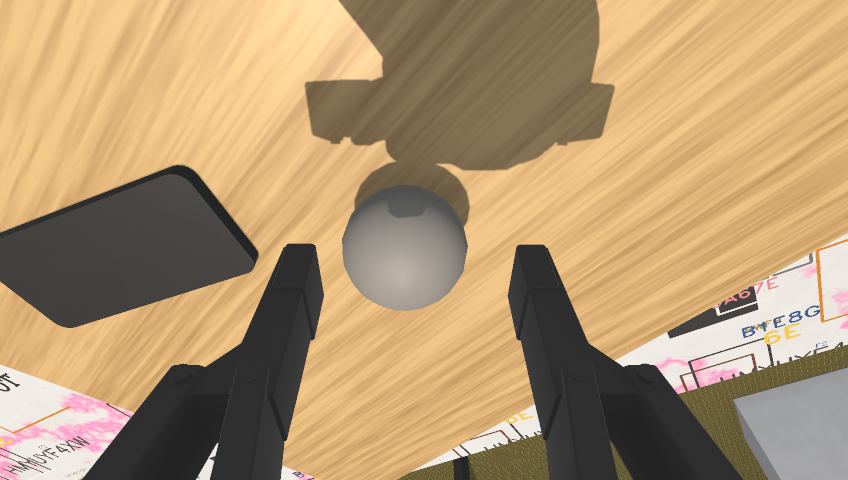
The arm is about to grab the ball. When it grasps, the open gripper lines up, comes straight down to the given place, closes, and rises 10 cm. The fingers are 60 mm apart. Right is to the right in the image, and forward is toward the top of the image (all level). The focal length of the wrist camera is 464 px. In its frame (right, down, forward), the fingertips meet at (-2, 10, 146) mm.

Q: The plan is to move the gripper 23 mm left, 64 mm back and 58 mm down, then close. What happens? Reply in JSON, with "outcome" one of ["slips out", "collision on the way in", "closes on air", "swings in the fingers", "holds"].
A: {"outcome": "collision on the way in"}
